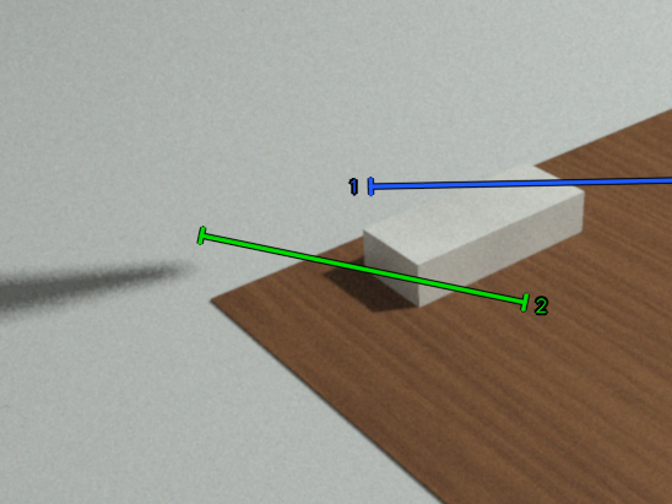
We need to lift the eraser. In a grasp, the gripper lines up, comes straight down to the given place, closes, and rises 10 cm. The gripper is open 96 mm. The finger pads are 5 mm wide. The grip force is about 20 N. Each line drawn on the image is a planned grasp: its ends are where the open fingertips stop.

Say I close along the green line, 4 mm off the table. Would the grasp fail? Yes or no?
Yes
